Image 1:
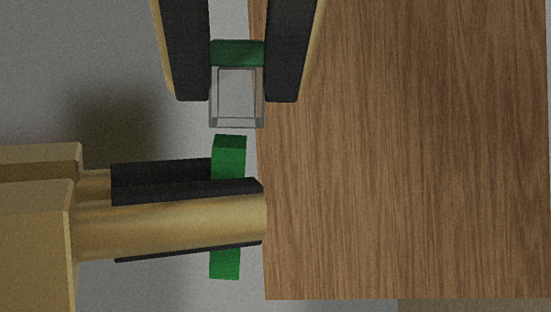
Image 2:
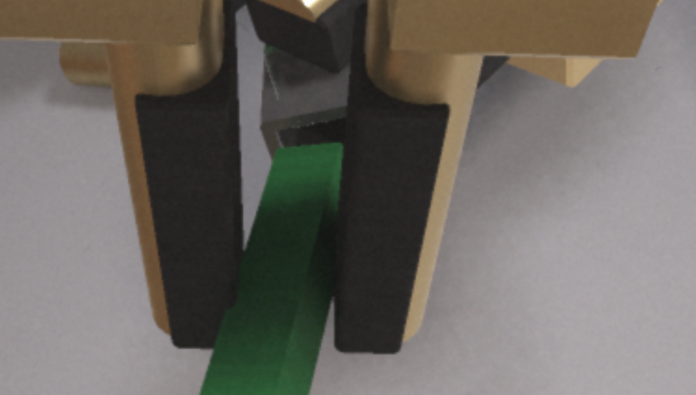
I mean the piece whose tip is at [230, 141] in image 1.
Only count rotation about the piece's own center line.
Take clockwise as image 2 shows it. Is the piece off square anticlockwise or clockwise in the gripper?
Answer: anticlockwise

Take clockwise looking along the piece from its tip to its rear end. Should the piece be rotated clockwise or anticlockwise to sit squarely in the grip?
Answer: anticlockwise
